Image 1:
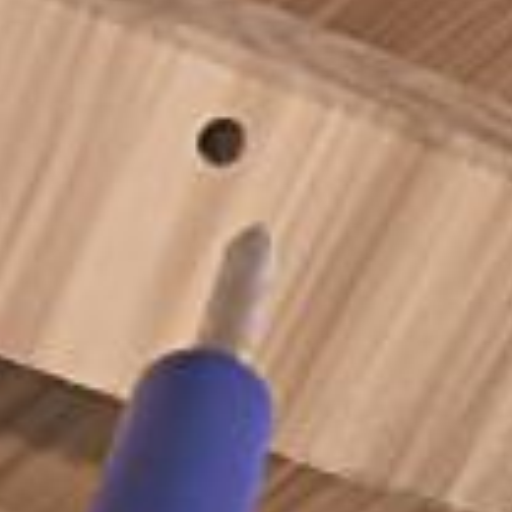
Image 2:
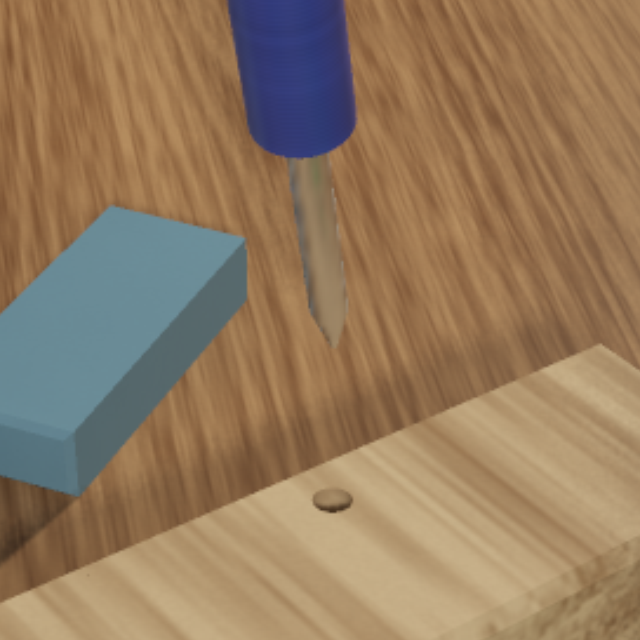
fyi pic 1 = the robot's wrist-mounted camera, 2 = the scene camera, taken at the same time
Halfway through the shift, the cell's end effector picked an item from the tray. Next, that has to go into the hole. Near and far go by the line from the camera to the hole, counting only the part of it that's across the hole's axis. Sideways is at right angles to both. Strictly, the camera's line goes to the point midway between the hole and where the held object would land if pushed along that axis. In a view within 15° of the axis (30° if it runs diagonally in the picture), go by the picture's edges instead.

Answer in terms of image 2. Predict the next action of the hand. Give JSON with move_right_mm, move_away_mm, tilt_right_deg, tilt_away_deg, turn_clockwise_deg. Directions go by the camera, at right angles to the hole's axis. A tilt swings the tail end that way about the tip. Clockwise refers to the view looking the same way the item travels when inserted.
{"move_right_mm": 0.0, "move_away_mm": 0.1, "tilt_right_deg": 6, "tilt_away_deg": 16, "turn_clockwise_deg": 0}
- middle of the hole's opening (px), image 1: [222, 141]
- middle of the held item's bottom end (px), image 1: [259, 224]
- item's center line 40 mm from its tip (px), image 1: [177, 487]
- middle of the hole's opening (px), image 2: [332, 500]
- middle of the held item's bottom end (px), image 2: [334, 346]
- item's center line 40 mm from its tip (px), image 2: [290, 34]
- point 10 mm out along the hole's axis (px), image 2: [333, 421]
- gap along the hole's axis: 19.1 mm
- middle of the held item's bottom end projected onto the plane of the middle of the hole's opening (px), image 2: [332, 500]
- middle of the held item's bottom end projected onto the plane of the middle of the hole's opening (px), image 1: [221, 142]
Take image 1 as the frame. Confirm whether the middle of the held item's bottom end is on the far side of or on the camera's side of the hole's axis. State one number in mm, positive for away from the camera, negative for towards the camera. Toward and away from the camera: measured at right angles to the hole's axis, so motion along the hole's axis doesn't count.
0.0
